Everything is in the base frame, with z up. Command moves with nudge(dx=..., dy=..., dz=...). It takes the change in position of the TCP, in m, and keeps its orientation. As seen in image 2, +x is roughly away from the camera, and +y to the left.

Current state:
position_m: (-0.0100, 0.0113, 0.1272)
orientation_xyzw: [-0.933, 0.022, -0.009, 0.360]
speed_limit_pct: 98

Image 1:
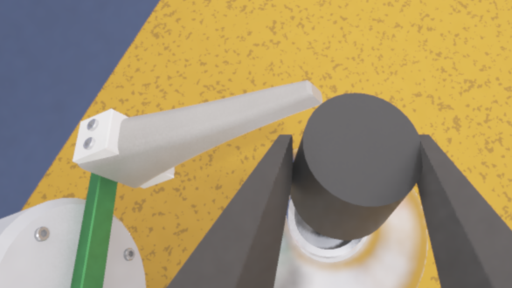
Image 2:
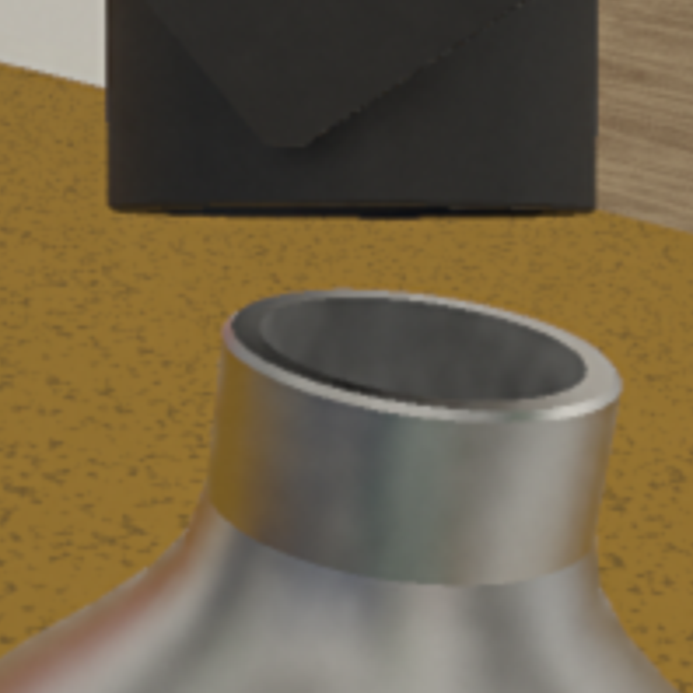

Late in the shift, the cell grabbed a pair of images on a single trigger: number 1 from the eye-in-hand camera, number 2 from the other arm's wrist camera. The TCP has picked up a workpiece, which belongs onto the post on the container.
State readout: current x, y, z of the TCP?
(-0.0100, 0.0113, 0.1272)
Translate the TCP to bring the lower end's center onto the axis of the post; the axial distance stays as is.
nudge(dx=-0.0043, dy=-0.0062, dz=0.0000)
